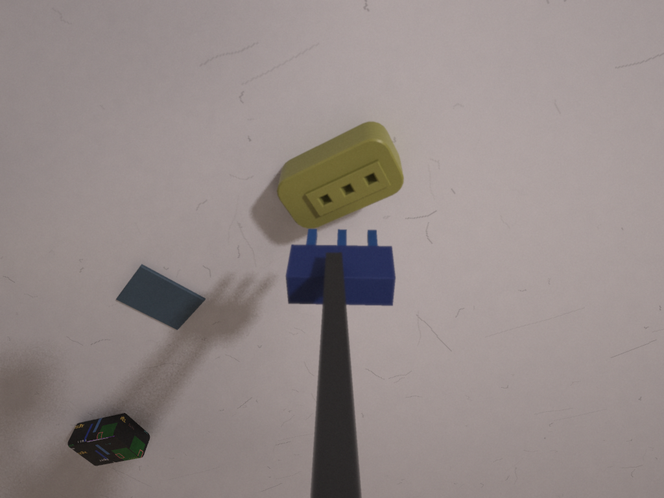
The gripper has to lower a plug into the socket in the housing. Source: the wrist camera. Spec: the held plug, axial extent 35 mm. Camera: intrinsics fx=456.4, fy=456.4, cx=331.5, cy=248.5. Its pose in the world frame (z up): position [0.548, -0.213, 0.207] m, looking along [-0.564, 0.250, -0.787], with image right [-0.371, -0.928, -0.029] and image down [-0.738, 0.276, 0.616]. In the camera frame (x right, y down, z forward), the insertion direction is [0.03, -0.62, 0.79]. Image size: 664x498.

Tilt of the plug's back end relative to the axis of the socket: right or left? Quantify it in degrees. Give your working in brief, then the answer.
Leading end at [342, 233]
10 mm back along its center line: [341, 247]
If it were straight, that would be at [341, 248]
The difference has a component of 0.2 px left
At about 2.57 px/mm, that's 0.2 / 2.57 = 0.1 mm
Its back end leans asin(0.1 / 10) = 1° that way, so its leading end points right
Answer: 1 deg left
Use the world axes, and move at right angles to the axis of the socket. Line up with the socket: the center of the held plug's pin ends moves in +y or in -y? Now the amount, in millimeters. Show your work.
Move right ≈ 2.1 mm, along [-0.36, -0.93, 0.00]
Move away from the camera ≈ 0.8 mm, along [-0.93, 0.36, 0.00]
y: 2.1 × -0.93 + 0.8 × 0.36 = -1.7 mm
Answer: 1.7 mm -y
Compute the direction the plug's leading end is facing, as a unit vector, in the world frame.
[-0.02, 0.00, -1.00]
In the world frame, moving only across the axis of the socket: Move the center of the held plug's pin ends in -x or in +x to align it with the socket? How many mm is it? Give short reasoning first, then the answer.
Move right ≈ 2.1 mm, along [-0.36, -0.93, 0.00]
Move away from the camera ≈ 0.8 mm, along [-0.93, 0.36, 0.00]
x: 2.1 × -0.36 + 0.8 × -0.93 = -1.5 mm
Answer: 1.5 mm -x
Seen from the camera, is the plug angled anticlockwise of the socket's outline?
No
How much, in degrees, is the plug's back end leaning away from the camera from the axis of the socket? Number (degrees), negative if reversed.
-1
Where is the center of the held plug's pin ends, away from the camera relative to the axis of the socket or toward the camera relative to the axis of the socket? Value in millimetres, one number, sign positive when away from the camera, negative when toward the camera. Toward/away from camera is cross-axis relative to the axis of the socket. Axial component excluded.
-0.8
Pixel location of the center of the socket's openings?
[347, 190]
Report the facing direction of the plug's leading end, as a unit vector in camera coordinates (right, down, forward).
[0.04, -0.60, 0.80]
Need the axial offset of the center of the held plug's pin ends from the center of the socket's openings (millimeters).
34.9
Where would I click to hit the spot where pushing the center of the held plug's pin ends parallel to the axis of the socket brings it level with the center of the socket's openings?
[343, 189]
